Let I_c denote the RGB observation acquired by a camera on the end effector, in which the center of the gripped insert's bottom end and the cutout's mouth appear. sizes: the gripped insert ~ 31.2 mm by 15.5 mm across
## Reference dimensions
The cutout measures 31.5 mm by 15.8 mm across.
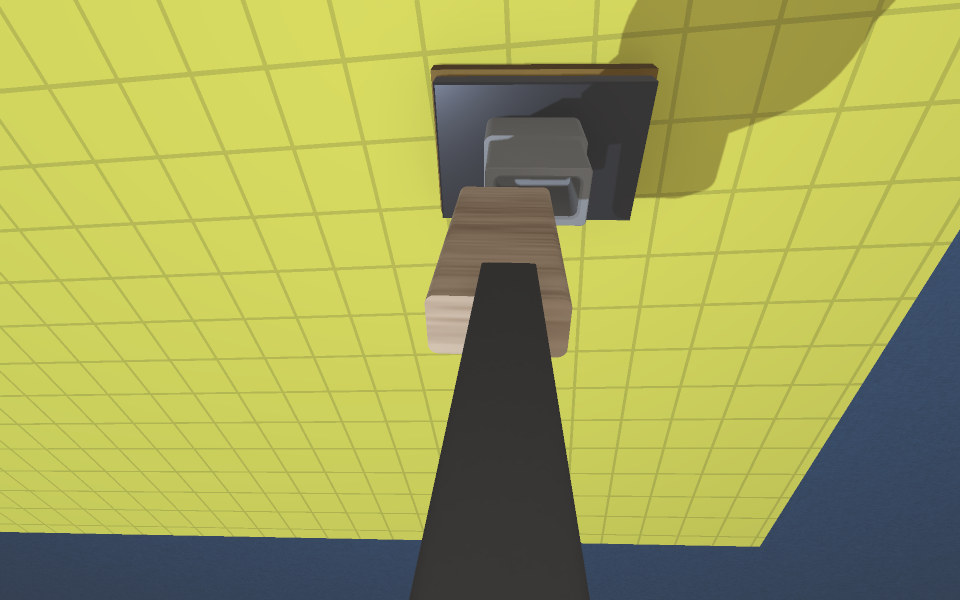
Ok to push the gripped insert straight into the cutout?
Not yet. Swing the gripped insert's back end 6° away from the camera, pivoting on its tip. Move the gripped insert 12.0 mm right and 2.6 mm away from the camera. Then slide it straight in.

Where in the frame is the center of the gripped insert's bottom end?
(504, 208)

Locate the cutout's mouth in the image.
(536, 198)

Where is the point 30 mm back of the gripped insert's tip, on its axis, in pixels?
(502, 243)

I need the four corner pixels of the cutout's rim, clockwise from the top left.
(495, 177), (581, 178), (576, 217), (495, 216)

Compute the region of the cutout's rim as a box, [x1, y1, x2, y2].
[495, 177, 581, 217]

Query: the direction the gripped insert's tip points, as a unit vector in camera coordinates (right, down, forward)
[0.07, -0.53, 0.85]

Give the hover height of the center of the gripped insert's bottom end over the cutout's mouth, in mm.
12.6 mm

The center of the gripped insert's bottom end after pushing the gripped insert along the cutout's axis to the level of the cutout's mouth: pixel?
(504, 193)

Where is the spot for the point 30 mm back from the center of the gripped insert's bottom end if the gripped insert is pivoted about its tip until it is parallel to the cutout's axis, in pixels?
(502, 253)
